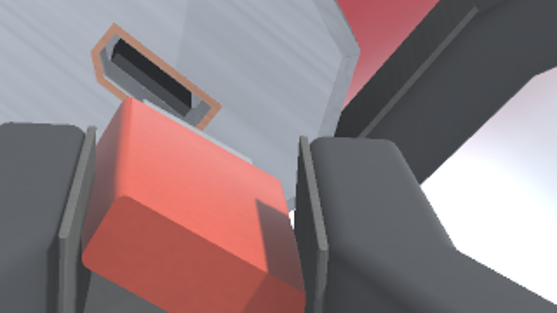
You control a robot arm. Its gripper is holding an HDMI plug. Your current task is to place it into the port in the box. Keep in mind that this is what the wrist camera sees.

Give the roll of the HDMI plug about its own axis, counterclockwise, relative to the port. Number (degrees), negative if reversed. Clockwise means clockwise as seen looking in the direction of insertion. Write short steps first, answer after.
Across its leading end, its midline runs from (133, 115) to (241, 175)
Matched to the port, that would run from (138, 108) to (236, 182)
So it's rolled about 8° counterclockwise
Final answer: +8
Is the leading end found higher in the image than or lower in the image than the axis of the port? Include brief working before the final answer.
Leading end at (187, 145), port at (150, 86)
Gap along the axis ≈ 13.2 mm
Pushed straight in, it lands at (188, 115)
Its miss has a component of 28.5 px down in the image
Scale that way ≈ 8.08 px/mm
Offset = 28.5 / 8.08 = 3.5 mm
Final answer: Lower
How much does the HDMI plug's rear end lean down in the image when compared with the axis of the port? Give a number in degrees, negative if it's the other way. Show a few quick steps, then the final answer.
Leading end at (187, 145)
30 mm back along its center line: (192, 225)
If it were straight, that would be at (185, 234)
The difference has a component of 8.4 px up in the image
At about 10.04 px/mm, that's 8.4 / 10.04 = 0.8 mm
Its rear end leans asin(0.8 / 30) = 2° that way, so its leading end points down in the image
Final answer: -2
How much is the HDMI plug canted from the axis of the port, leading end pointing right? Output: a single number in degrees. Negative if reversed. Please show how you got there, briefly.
Leading end at (187, 145)
30 mm back along its center line: (192, 225)
If it were straight, that would be at (185, 234)
The difference has a component of 7.5 px right
At about 10.61 px/mm, that's 7.5 / 10.61 = 0.7 mm
Its rear end leans asin(0.7 / 30) = 1° that way, so its leading end points left
Final answer: -1
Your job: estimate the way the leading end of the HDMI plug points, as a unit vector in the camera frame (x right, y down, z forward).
[-0.05, -0.22, 0.97]
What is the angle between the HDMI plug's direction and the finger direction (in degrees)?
3°
